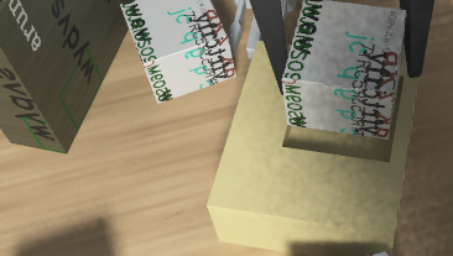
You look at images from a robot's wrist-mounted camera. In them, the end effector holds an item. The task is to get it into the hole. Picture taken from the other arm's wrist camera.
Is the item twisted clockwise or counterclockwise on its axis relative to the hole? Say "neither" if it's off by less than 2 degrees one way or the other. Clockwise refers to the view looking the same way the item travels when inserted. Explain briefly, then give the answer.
Across its leading end, its midline runs from (297, 85) to (395, 98)
Matched to the hole, that would run from (297, 85) to (395, 98)
So it's rolled about 0°
Answer: neither

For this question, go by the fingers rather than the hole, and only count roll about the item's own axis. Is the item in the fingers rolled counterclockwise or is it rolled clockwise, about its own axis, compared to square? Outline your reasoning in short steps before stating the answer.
Across its leading end, its midline runs from (297, 85) to (395, 98)
Square in the fingers, that would run from (297, 98) to (394, 85)
So it's rolled about 19° clockwise
Answer: clockwise

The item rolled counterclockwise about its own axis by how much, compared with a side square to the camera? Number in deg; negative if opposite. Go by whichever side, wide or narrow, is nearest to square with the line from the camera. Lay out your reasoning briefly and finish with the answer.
Across its leading end, its midline runs from (297, 85) to (395, 98)
Square to the camera, that would run from (296, 91) to (395, 91)
So it's rolled about 10° clockwise
Answer: -10

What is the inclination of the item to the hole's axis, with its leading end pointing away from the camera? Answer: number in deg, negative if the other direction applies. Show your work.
Leading end at (346, 91)
20 mm back along its center line: (346, 52)
If it were straight, that would be at (346, 52)
The difference has a component of 0.4 px towards the camera
At about 2.54 px/mm, that's 0.4 / 2.54 = 0.2 mm
Its upper end leans asin(0.2 / 20) = 1° that way, so its leading end points away from the camera
Answer: 1
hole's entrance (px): (344, 110)
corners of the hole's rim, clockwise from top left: (303, 63), (404, 76), (389, 162), (281, 146)
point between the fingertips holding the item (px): (350, 84)
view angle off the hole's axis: 36 degrees
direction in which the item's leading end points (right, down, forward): [0.02, 0.51, 0.86]
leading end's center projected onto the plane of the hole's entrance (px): (346, 109)
